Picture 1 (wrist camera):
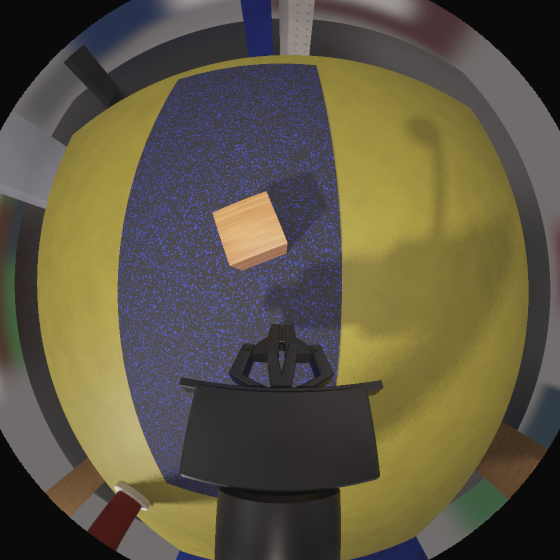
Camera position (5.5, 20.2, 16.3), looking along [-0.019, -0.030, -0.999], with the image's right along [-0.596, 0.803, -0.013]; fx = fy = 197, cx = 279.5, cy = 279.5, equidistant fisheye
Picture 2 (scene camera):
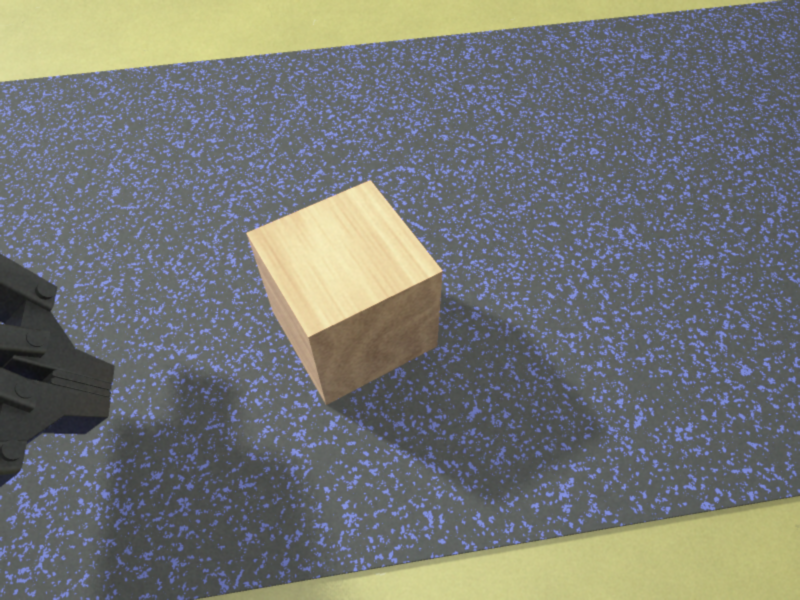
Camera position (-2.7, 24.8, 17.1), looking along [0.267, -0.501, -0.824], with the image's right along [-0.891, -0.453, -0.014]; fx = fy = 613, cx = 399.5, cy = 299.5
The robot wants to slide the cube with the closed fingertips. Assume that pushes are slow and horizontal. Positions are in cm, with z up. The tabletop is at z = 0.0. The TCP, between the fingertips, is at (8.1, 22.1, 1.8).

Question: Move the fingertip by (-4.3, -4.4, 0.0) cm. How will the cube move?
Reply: It slides, and turns counterclockwise by about 10° (seen from above).

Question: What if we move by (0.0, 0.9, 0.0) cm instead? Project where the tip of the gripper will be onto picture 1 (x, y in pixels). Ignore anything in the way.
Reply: (292, 336)

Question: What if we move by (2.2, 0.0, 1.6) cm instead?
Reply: (262, 359)

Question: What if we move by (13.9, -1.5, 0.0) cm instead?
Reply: (184, 422)

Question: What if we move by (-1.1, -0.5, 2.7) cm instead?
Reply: (285, 319)
